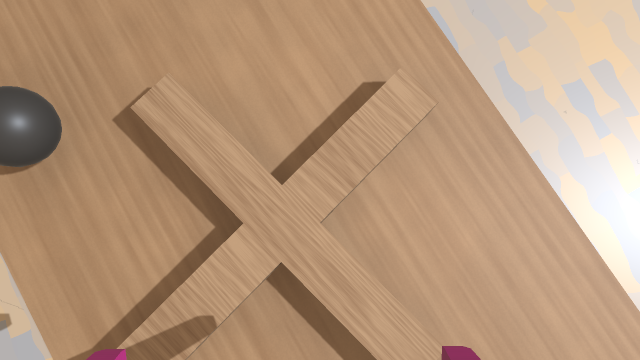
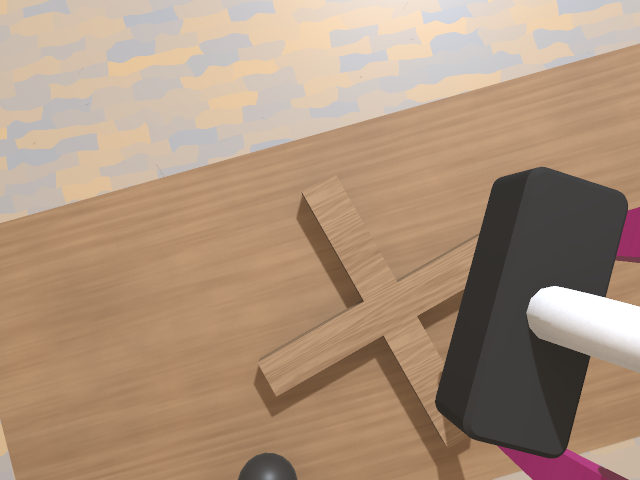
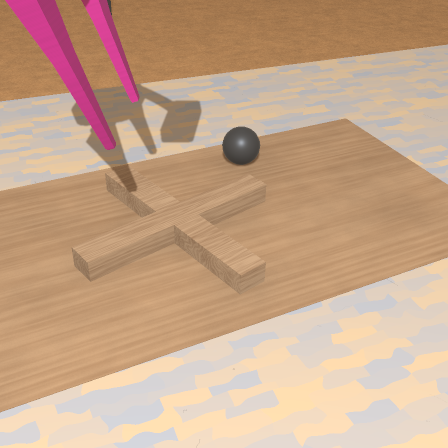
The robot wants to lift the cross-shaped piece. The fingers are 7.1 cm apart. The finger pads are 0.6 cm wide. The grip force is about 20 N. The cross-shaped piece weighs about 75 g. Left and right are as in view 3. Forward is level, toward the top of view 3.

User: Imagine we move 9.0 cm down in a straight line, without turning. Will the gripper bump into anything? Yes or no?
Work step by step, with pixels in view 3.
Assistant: Path of the gripper's tip: [124, 122] to [133, 229]
Height above the table: 9.5 cm to 0.4 cm
After 7.7 cm, a finger hits the cross-shaped piece at [119, 243].
Answer: Yes
